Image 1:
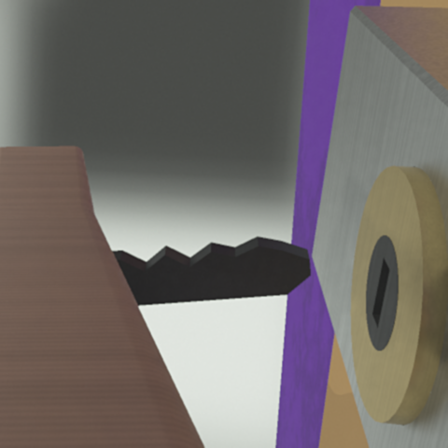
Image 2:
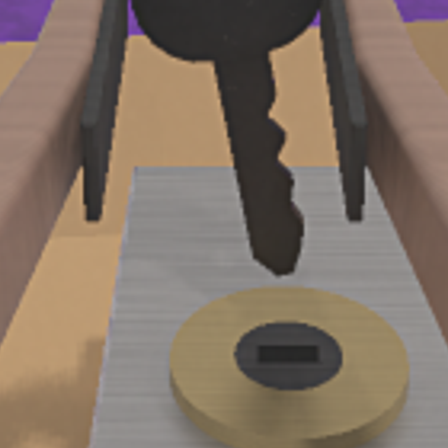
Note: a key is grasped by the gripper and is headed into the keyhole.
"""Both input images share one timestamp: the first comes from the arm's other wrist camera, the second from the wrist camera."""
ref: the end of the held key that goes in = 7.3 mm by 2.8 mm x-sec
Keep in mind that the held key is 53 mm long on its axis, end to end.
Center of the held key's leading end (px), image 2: [285, 269]
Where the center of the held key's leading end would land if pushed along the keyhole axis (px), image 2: [284, 321]

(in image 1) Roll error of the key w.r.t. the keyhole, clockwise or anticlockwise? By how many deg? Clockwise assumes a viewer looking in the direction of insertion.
0 degrees
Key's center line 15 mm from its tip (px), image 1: [187, 272]
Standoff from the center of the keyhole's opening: 7.1 mm
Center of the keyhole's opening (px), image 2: [288, 354]
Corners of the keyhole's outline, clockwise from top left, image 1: [384, 257], [390, 269], [378, 328], [372, 314]

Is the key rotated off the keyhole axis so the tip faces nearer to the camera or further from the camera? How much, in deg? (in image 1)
7 degrees nearer
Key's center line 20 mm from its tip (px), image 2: [254, 120]

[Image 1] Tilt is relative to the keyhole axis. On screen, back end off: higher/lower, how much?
Lower, 9°

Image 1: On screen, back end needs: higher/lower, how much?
Higher, 9°
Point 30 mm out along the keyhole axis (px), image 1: [119, 273]
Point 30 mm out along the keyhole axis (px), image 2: [290, 120]
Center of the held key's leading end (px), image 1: [309, 262]

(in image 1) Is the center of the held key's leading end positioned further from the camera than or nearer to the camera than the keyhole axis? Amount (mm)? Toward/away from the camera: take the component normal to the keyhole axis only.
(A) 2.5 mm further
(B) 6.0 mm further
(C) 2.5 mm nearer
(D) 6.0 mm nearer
B

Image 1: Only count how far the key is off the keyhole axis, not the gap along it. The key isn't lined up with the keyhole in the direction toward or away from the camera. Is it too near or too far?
Too far
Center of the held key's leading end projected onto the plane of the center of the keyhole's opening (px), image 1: [369, 266]
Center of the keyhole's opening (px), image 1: [381, 292]
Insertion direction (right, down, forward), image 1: [0.99, 0.07, -0.15]

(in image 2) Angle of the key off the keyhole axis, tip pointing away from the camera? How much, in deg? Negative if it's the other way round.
-1

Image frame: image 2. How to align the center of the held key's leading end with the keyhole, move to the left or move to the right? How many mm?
0.5 mm right

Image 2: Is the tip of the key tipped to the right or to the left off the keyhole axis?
Right

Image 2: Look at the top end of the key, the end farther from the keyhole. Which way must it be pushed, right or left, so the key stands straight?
Right
